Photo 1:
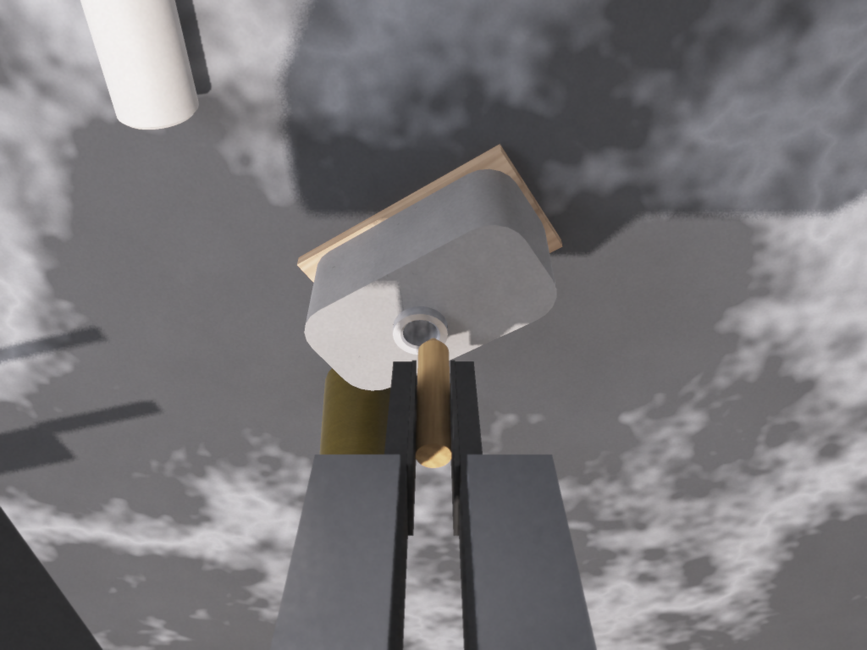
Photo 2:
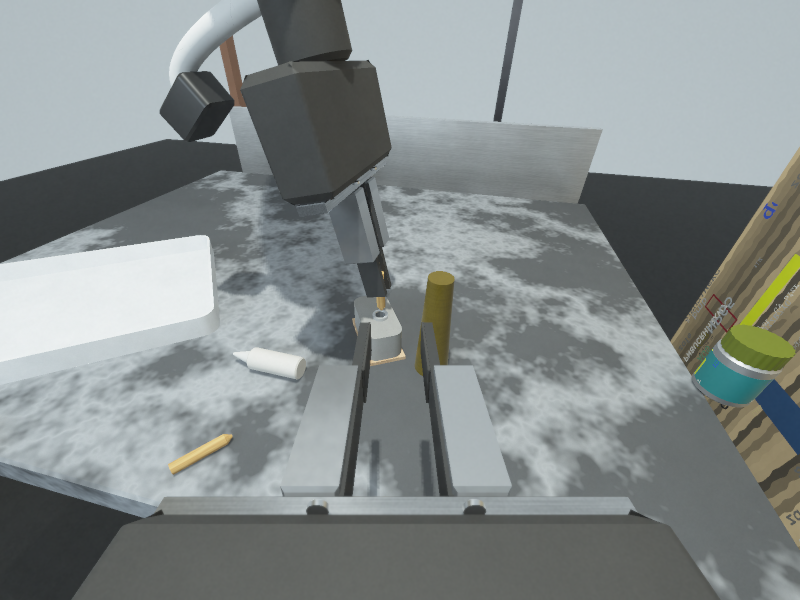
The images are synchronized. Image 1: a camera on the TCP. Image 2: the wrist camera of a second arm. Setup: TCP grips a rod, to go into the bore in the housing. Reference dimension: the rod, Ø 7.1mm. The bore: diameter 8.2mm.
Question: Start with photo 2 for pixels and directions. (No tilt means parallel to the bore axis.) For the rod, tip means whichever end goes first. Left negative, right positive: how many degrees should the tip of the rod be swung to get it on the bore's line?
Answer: -3°
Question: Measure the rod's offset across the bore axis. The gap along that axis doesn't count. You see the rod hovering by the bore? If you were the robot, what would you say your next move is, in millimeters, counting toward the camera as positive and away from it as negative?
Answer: +2.9 mm
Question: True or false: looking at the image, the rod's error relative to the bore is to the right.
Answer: True
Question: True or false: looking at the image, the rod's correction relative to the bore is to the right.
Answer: False
